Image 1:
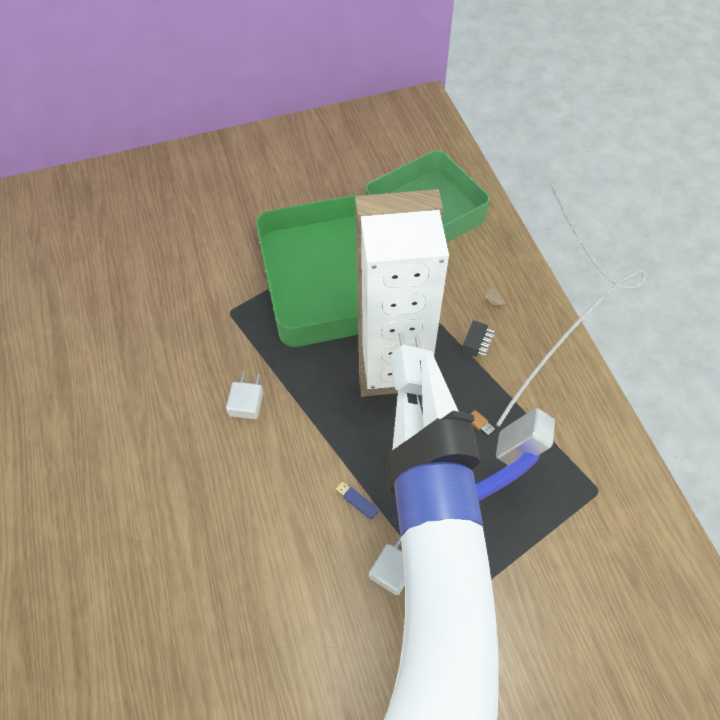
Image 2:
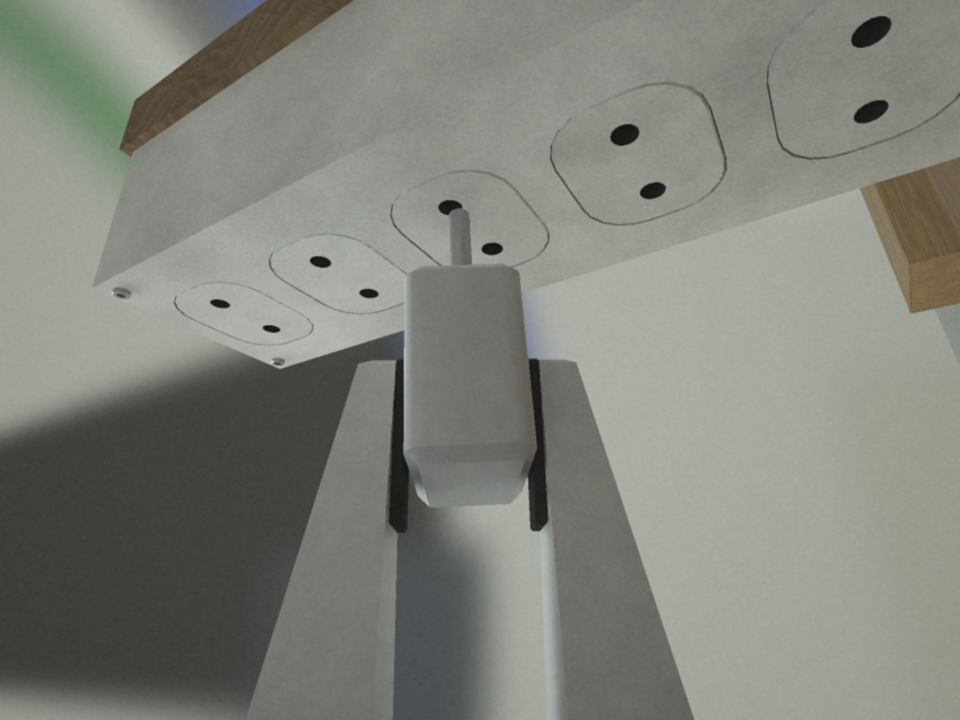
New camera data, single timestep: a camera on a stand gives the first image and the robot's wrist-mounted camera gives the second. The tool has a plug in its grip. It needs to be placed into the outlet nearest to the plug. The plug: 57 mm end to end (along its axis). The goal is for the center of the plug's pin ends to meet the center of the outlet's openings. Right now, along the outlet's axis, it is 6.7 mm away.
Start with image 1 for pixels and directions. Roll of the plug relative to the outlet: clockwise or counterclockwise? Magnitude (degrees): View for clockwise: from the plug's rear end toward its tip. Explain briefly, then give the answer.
Across its tip, its midline runs from (398, 332) to (418, 337)
Matched to the outlet, that would run from (396, 336) to (421, 334)
So it's rolled about 32° clockwise
So: 32 degrees clockwise

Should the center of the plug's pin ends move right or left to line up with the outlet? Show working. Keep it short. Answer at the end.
Tip at (408, 335), outlet at (402, 329)
Gap along the axis ≈ 6.7 mm
Pushed straight in, it lands at (407, 329)
Its miss has a component of 5.7 px right
Scale that way ≈ 1.06 px/mm
Offset = 5.7 / 1.06 = 5.4 mm
So: Left

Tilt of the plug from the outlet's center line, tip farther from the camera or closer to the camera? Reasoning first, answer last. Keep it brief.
If it were straight, the plug would be seen about 58° from end-on
It's seen about 61° from end-on
Its rear end leans 61 - 58 = 3° farther from the camera, so its tip points closer to the camera
So: Closer

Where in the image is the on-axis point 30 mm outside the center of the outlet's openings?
(406, 356)

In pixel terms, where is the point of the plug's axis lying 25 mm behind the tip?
(412, 358)

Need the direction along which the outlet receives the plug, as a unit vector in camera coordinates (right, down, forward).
[-0.10, -0.85, 0.52]

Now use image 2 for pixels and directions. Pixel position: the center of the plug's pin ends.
(459, 241)

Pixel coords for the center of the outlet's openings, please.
(472, 229)

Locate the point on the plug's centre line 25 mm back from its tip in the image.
(464, 337)

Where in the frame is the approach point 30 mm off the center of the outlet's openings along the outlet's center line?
(473, 341)

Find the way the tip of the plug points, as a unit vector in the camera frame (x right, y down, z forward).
[-0.05, -0.90, 0.44]

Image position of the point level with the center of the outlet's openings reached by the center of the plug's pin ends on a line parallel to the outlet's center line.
(459, 217)
